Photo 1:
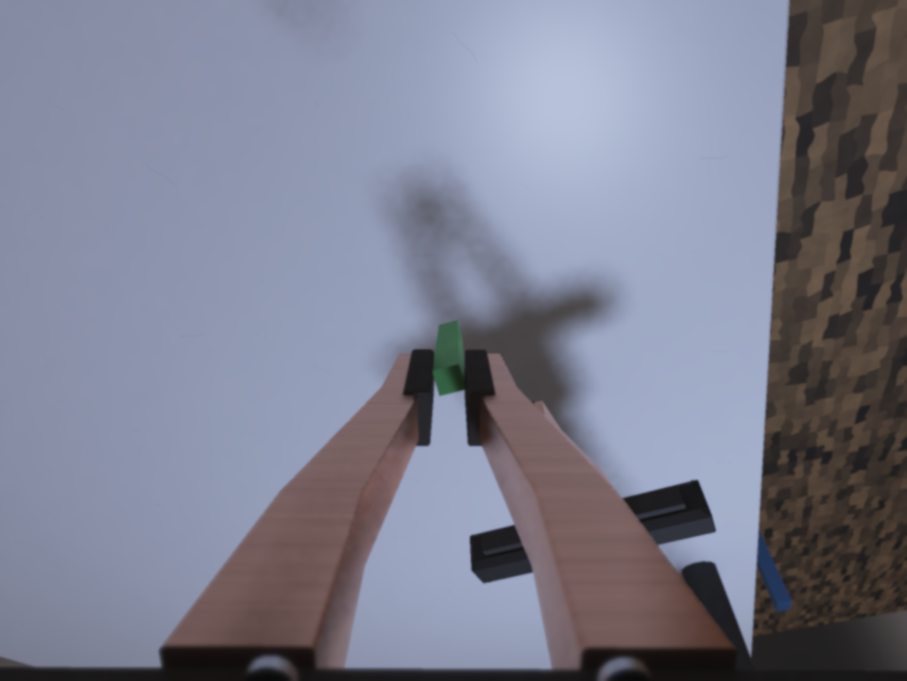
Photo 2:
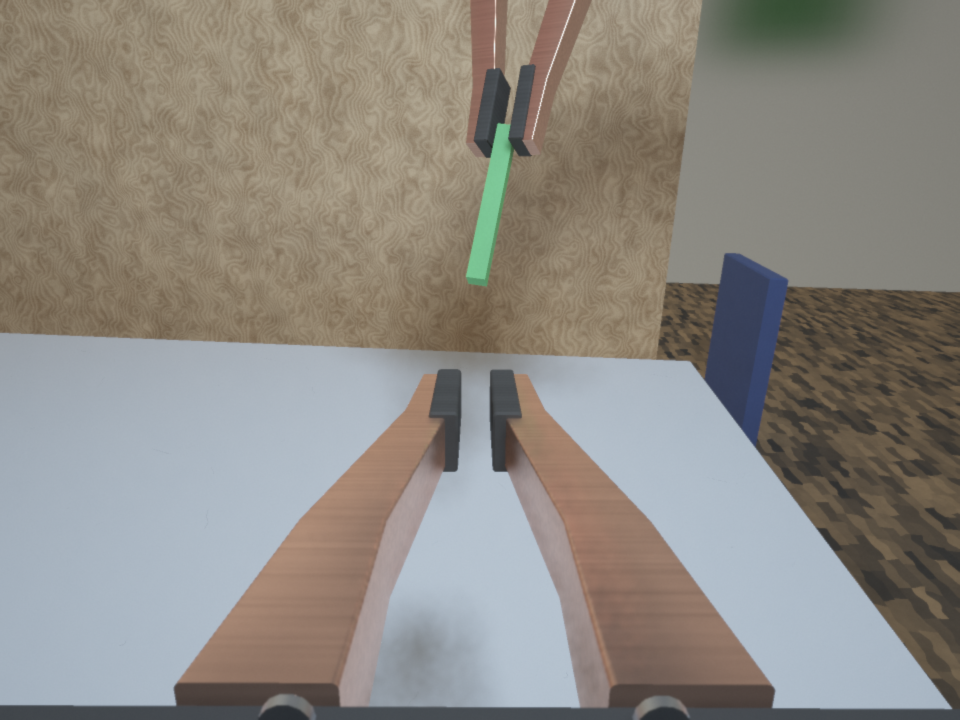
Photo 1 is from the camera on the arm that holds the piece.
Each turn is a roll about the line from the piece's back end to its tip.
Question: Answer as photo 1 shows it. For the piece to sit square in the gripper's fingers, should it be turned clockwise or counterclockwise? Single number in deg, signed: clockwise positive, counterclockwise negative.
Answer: 14.9

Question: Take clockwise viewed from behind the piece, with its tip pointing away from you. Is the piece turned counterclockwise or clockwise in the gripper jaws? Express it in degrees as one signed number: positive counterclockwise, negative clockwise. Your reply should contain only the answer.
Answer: 14.9

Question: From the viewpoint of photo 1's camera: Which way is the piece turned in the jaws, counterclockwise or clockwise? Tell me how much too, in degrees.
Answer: 14.9° counterclockwise

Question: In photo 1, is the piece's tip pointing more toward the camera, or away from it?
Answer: away
